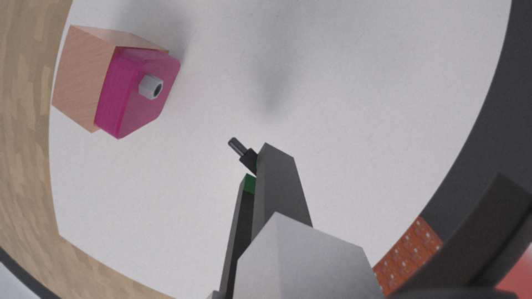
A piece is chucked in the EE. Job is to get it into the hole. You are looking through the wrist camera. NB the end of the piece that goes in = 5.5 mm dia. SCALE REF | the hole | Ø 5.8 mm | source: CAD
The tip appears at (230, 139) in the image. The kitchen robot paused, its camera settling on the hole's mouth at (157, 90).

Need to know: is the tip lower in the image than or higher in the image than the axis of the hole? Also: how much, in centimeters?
Lower, 0.49 cm
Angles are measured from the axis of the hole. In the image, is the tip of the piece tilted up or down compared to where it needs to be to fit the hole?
up
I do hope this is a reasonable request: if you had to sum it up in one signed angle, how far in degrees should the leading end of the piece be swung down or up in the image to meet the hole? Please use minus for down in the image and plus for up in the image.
-17°
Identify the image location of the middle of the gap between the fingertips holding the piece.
(265, 170)
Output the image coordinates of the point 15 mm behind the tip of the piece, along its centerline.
(250, 159)
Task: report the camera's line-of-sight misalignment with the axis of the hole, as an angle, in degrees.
69°
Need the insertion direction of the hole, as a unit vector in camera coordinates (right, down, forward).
[-0.87, -0.46, -0.18]
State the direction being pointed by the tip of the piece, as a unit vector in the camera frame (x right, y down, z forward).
[-0.68, -0.69, -0.26]
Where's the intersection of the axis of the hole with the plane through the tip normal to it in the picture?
(234, 131)
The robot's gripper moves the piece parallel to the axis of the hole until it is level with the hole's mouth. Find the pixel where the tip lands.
(152, 98)
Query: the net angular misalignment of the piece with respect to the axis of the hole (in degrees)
18°
